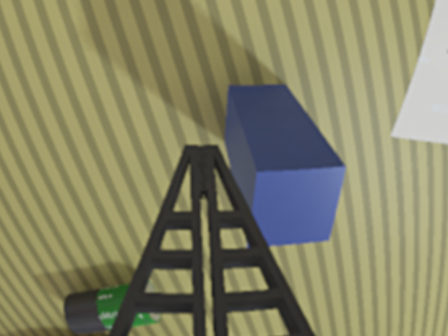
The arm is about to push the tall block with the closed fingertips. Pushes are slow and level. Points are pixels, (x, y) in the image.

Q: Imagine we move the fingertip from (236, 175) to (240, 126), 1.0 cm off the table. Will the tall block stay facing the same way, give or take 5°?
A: No.
